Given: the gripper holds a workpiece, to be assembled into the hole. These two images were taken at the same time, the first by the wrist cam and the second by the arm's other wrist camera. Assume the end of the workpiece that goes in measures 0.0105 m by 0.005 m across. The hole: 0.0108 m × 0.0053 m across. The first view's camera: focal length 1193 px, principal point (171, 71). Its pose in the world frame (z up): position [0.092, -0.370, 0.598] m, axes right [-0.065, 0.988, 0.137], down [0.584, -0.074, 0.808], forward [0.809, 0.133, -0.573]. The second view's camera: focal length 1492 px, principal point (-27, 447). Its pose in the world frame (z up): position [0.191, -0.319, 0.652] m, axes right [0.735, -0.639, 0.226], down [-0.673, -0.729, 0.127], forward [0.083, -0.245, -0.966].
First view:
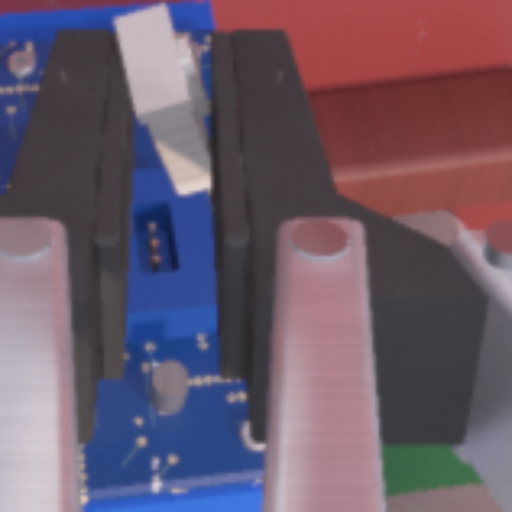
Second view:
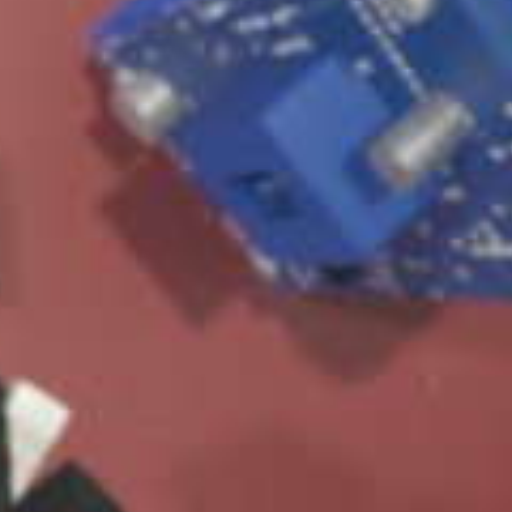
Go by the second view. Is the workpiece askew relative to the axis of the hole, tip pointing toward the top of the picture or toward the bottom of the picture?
up

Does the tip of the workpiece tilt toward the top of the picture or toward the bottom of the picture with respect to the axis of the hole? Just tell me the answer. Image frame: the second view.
up
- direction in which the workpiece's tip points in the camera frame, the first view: [0.20, 0.51, 0.84]
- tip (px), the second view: (33, 395)

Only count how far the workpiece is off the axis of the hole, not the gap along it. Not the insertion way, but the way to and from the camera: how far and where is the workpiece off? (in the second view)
4.7 mm too close to the camera

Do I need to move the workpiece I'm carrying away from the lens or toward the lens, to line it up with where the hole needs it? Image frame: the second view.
I need to move it away from the lens.
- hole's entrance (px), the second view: (262, 196)
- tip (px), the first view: (189, 151)

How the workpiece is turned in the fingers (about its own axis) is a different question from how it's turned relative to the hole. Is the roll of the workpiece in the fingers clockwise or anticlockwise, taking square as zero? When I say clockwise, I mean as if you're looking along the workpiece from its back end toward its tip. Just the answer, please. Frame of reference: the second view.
anticlockwise
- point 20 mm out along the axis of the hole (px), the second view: (104, 341)

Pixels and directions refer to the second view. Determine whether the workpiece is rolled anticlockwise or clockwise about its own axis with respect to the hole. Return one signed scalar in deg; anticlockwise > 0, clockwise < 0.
4.0
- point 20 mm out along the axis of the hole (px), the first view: (164, 160)
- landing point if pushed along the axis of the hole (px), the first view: (172, 264)
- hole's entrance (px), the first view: (155, 237)
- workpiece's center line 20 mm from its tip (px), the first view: (153, 63)
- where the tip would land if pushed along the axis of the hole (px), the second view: (271, 179)
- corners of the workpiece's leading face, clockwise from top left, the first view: (160, 119), (200, 108), (221, 185), (178, 197)
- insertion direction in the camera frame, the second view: [0.74, -0.67, 0.08]
